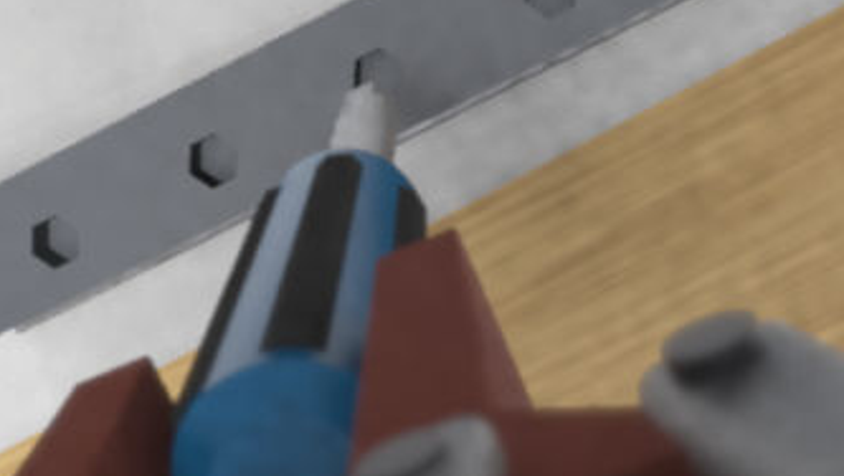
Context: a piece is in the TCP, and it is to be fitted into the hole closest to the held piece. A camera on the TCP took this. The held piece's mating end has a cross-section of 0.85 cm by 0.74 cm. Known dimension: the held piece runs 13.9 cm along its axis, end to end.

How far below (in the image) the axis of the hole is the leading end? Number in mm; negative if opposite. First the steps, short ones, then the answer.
Leading end at (371, 109), hole at (378, 76)
Gap along the axis ≈ 29.8 mm
Pushed straight in, it lands at (390, 99)
Its miss has a component of 23.1 px down in the image
Scale that way ≈ 6.27 px/mm
Offset = 23.1 / 6.27 = 3.7 mm
Answer: 3.7

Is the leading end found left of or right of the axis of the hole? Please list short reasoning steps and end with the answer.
Leading end at (371, 109), hole at (378, 76)
Gap along the axis ≈ 29.8 mm
Pushed straight in, it lands at (390, 99)
Its miss has a component of 11.3 px right
Scale that way ≈ 6.09 px/mm
Offset = 11.3 / 6.09 = 1.9 mm
Answer: right

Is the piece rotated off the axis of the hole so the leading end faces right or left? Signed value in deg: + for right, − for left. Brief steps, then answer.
Leading end at (371, 109)
50 mm back along its center line: (354, 189)
If it were straight, that would be at (326, 131)
The difference has a component of 26.7 px right
At about 8.42 px/mm, that's 26.7 / 8.42 = 3.2 mm
Its tail end leans asin(3.2 / 50) = 4° that way, so its leading end points left
Answer: -4

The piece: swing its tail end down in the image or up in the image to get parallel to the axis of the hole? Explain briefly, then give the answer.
Leading end at (371, 109)
50 mm back along its center line: (354, 189)
If it were straight, that would be at (326, 131)
The difference has a component of 58.3 px down in the image
At about 8.58 px/mm, that's 58.3 / 8.58 = 6.8 mm
Its tail end leans asin(6.8 / 50) = 8° that way, so its leading end points up in the image
Answer: up

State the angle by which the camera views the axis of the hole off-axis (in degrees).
6°

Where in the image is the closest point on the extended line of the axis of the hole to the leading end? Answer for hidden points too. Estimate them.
(358, 83)
